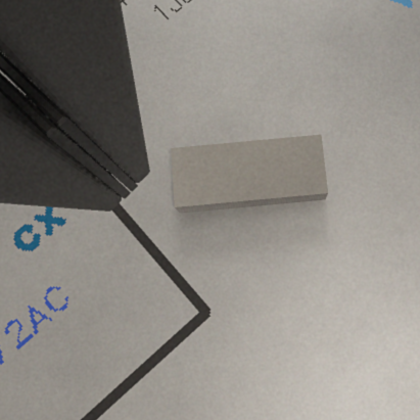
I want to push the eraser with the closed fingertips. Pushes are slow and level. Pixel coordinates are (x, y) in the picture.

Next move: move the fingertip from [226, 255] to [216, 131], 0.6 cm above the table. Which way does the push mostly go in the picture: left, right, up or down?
up

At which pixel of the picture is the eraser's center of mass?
[249, 174]

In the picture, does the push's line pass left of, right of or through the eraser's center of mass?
Left of it

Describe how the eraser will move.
It slides, and turns clockwise by about 60° (seen from above).
